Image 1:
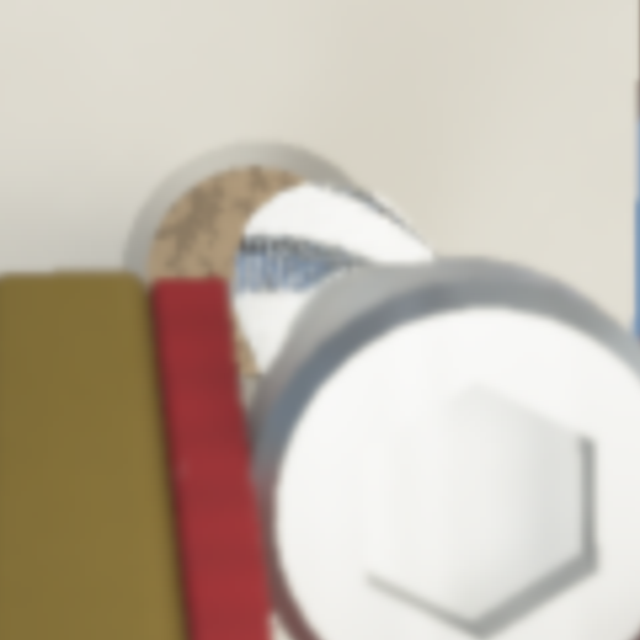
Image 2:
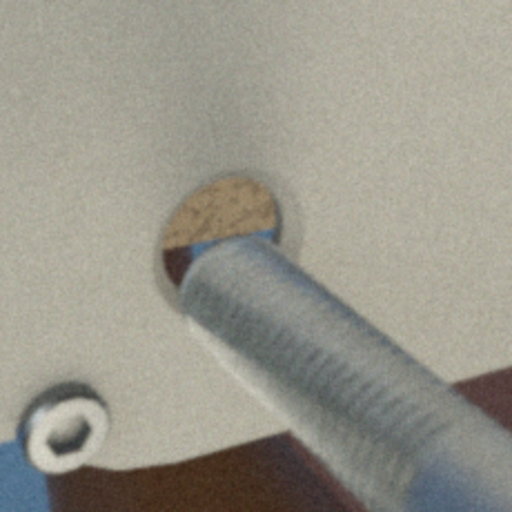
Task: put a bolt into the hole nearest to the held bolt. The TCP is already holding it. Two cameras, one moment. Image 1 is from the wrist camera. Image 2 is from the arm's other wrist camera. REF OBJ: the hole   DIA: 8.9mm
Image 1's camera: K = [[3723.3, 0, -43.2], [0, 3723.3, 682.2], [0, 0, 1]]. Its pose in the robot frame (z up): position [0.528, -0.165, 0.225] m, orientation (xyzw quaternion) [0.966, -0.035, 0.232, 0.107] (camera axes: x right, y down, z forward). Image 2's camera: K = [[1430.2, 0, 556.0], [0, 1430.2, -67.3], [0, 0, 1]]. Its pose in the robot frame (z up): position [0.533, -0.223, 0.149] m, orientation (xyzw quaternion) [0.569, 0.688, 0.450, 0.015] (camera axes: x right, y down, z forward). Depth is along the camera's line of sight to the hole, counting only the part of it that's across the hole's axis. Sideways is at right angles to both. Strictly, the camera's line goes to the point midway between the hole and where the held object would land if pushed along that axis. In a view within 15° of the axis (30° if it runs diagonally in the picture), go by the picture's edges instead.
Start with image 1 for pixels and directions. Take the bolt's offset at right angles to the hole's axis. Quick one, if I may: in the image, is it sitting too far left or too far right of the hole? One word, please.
right
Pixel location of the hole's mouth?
[256, 276]
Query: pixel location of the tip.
[326, 276]
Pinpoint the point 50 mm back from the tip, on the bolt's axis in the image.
[458, 479]
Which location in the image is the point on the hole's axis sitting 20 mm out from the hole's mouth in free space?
[316, 341]
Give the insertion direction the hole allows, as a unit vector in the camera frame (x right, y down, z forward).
[-0.03, -0.22, 0.97]
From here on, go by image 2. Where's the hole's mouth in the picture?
[231, 245]
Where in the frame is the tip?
[231, 286]
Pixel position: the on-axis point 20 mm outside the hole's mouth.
[377, 388]
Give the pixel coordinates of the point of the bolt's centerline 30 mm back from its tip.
[475, 505]
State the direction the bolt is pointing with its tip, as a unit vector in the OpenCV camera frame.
[-0.60, -0.19, 0.77]
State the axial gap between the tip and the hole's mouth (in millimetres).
0.3 mm
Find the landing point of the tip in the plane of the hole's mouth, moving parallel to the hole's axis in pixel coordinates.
[229, 283]
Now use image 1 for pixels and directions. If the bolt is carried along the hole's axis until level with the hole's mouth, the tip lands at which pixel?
[325, 275]
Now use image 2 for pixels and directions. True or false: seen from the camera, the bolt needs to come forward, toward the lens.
True
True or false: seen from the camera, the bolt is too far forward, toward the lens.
False
